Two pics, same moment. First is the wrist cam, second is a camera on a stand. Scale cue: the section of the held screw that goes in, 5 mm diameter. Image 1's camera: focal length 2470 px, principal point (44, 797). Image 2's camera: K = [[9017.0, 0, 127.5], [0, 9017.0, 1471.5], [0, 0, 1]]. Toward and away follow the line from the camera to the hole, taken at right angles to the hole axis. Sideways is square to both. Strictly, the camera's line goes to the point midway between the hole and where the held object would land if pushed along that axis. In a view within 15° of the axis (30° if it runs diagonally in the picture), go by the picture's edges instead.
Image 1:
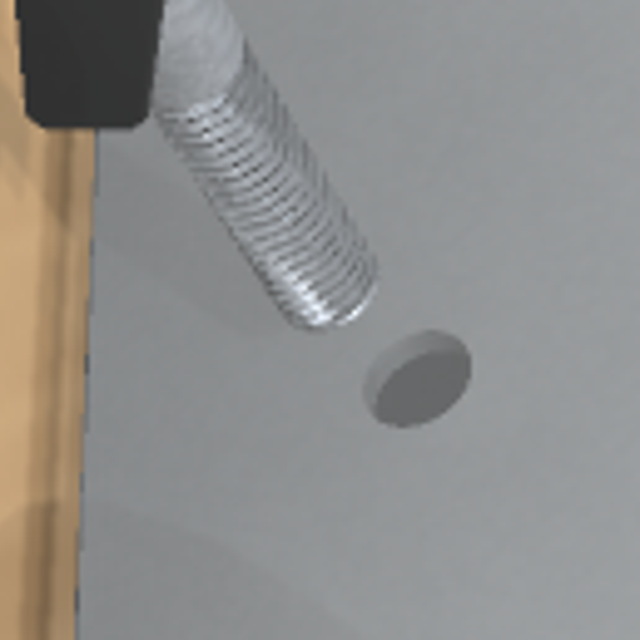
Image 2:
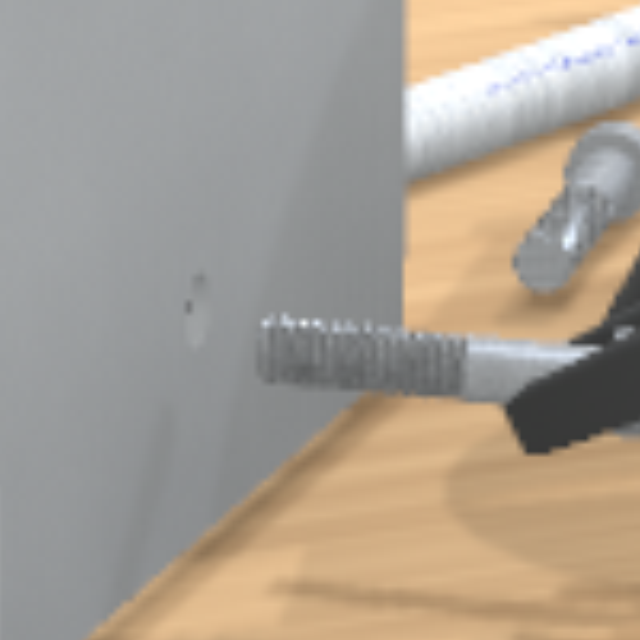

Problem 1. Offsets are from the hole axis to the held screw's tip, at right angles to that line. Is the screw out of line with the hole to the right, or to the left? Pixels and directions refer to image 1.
left

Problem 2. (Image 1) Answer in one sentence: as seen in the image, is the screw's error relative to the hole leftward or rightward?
Its error is leftward.

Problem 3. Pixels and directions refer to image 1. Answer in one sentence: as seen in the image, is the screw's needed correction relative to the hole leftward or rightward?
Its needed correction is rightward.

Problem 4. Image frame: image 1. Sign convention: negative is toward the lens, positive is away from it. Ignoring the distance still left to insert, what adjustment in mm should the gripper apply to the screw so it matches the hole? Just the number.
-2

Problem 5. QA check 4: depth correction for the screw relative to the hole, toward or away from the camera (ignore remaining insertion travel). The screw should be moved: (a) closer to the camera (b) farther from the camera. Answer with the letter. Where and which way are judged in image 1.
a
